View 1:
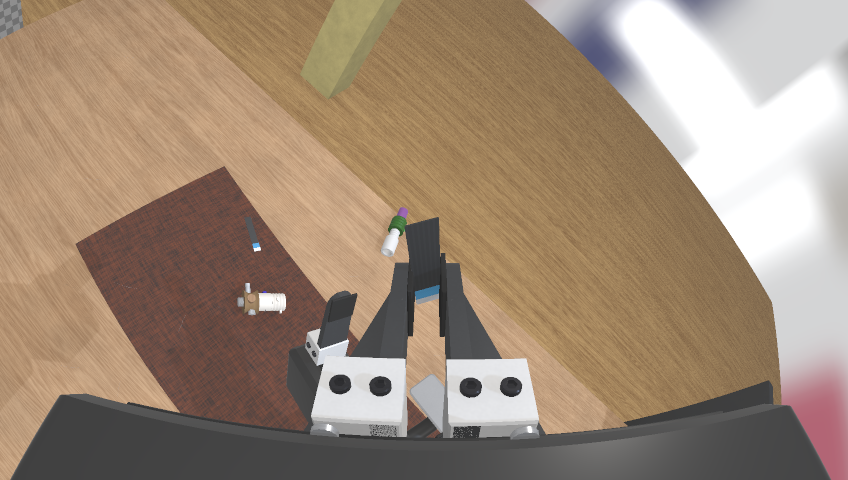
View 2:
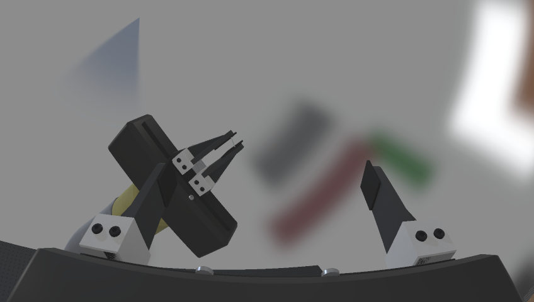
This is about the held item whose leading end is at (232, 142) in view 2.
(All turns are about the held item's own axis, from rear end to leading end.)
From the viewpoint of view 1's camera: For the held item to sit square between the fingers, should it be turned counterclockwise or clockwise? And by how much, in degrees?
clockwise, 17°
